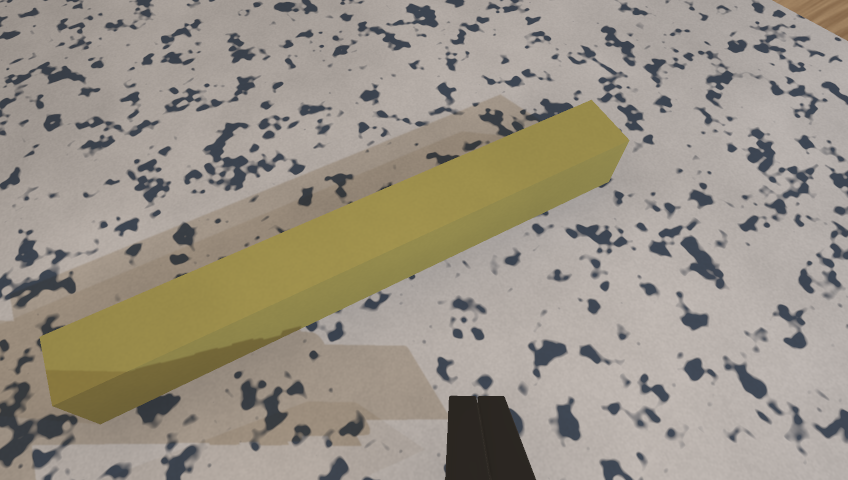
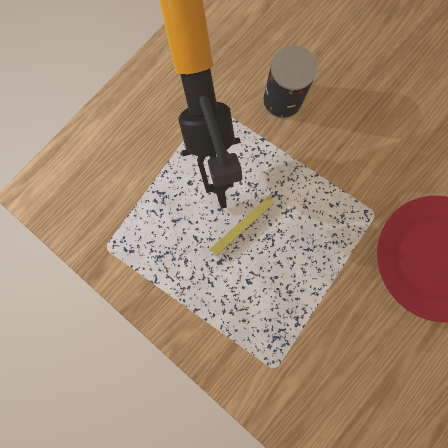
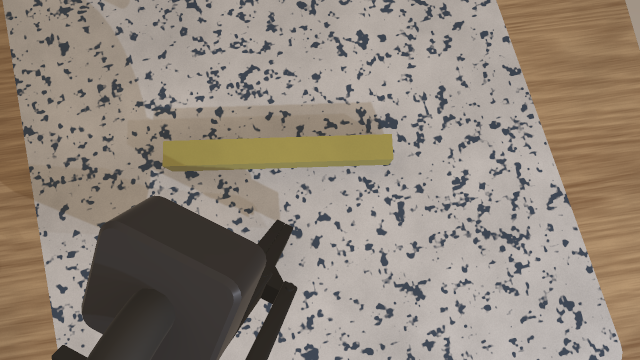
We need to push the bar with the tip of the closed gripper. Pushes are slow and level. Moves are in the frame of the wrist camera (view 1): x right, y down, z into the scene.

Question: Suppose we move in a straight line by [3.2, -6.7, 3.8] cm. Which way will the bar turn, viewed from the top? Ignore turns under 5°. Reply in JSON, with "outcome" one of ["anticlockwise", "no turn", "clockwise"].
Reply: {"outcome": "anticlockwise"}

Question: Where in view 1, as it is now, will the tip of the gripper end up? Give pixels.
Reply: [578, 131]

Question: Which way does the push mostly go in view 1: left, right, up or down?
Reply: up

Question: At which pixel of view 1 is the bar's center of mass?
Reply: [368, 247]
